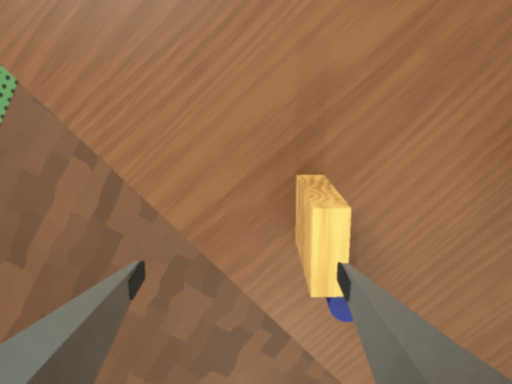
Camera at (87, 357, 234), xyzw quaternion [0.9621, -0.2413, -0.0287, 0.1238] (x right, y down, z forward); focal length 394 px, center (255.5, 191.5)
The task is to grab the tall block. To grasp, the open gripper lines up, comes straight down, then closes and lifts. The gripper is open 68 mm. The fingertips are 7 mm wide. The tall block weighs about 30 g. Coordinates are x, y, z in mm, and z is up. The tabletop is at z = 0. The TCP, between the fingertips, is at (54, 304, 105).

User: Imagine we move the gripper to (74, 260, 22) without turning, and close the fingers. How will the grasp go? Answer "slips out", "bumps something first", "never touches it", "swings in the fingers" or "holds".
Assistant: holds
